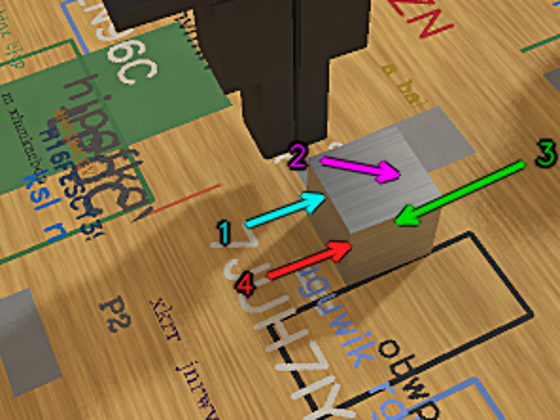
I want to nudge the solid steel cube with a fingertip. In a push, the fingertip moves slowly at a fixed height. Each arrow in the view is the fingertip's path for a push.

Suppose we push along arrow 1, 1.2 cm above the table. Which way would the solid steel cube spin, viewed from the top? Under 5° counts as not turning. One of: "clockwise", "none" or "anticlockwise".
clockwise
